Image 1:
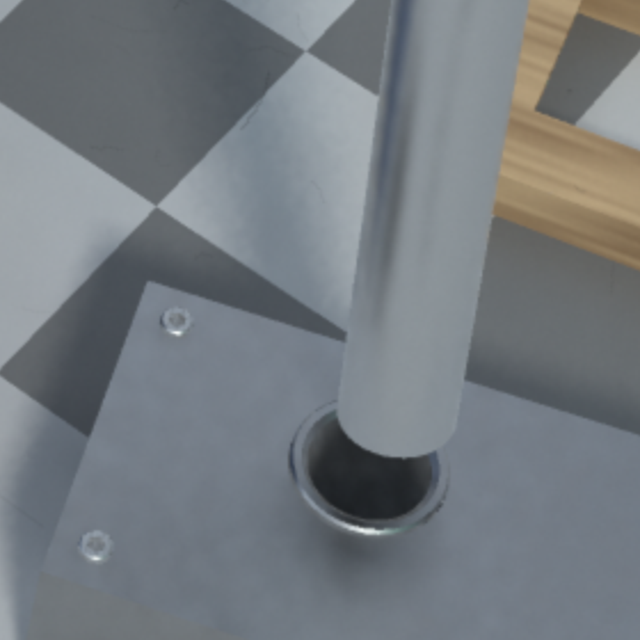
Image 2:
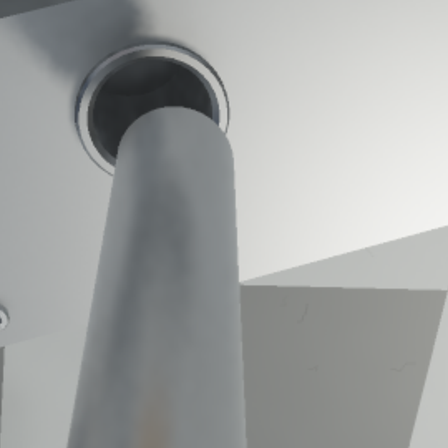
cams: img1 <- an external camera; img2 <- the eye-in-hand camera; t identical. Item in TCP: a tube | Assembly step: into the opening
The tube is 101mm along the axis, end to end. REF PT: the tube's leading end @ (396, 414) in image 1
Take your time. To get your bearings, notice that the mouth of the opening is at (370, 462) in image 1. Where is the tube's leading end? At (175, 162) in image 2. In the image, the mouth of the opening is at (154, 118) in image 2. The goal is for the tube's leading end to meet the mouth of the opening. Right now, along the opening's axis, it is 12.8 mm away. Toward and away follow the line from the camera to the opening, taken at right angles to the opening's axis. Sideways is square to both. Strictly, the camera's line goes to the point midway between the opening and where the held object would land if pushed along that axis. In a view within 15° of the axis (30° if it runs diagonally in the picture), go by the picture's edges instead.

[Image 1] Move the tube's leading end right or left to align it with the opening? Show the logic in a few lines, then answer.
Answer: Leading end at (396, 414), opening at (370, 462)
Gap along the axis ≈ 12.8 mm
Pushed straight in, it lands at (376, 467)
Its miss has a component of 7.5 px right
Scale that way ≈ 7.96 px/mm
Offset = 7.5 / 7.96 = 0.9 mm
Final answer: Left
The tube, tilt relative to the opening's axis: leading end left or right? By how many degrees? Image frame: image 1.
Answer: Right, 8°
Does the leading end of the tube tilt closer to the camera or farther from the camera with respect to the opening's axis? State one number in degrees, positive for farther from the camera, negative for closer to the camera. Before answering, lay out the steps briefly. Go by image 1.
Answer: Leading end at (396, 414)
50 mm back along its center line: (443, 110)
If it were straight, that would be at (486, 175)
The difference has a component of 54.5 px farther from the camera
At about 6.99 px/mm, that's 54.5 / 6.99 = 7.8 mm
Its rear end leans asin(7.8 / 50) = 9° that way, so its leading end points closer to the camera
Final answer: -9
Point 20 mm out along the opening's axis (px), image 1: (401, 378)
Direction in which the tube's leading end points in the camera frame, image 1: [0.04, 0.69, 0.72]
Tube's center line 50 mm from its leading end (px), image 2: (164, 338)
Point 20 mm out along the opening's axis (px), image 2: (176, 188)
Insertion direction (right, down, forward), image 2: [-0.27, -0.58, 0.77]
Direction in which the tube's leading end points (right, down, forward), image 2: [-0.12, -0.47, 0.87]
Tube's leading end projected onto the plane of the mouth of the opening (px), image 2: (161, 119)
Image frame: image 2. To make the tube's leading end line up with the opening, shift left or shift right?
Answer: Left
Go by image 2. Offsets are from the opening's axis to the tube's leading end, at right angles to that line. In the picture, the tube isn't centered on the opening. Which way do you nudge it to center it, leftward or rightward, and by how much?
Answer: Leftward, 0.9 mm
